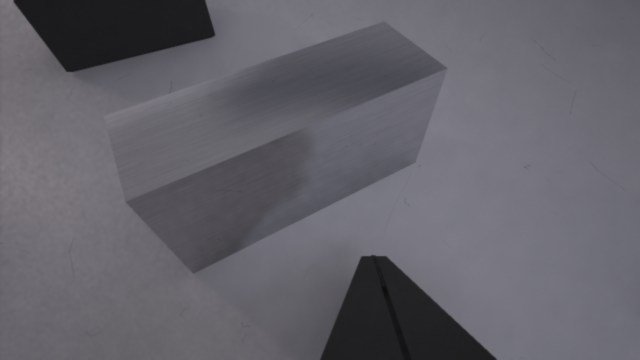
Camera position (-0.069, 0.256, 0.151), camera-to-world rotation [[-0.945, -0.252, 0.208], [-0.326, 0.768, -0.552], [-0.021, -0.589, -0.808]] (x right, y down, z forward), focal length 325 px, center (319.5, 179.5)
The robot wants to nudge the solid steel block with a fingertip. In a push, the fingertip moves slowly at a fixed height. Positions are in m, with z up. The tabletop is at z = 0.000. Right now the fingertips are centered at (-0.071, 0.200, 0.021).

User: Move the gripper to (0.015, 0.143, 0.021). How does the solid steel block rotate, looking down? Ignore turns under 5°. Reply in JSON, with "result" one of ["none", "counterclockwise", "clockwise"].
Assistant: {"result": "clockwise"}
